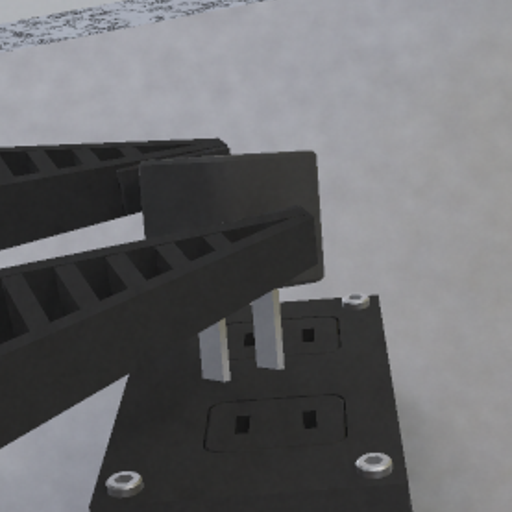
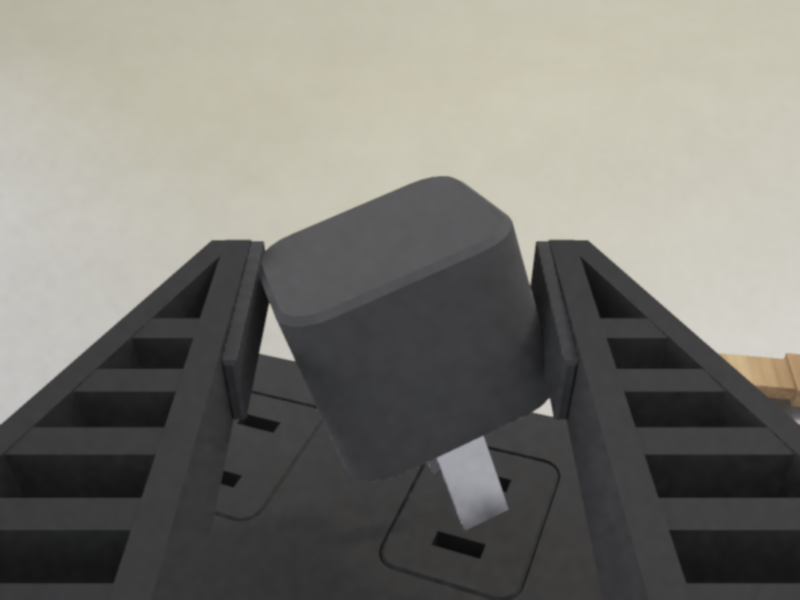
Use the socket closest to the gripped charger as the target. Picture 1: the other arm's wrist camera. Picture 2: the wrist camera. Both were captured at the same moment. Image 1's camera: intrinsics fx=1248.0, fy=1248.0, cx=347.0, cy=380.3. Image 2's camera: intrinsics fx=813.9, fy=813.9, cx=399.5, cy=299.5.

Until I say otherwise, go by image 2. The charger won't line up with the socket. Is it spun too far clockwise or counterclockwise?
It's spun 42° too far counterclockwise.
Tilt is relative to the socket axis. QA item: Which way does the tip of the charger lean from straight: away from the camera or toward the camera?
The tip leans 6° toward the camera.
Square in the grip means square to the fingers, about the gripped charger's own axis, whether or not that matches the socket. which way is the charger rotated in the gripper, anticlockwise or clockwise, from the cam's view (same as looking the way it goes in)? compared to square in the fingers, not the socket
anticlockwise
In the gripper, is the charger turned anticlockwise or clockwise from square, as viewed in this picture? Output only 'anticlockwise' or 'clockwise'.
anticlockwise
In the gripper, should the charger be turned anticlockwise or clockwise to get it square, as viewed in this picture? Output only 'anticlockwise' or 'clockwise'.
clockwise
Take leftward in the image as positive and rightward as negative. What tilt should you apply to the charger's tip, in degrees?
13°
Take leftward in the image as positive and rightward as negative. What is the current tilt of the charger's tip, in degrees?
-13°
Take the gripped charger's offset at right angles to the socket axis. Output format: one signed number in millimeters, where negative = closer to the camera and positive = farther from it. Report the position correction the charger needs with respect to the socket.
5
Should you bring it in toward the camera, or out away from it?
Out away from it
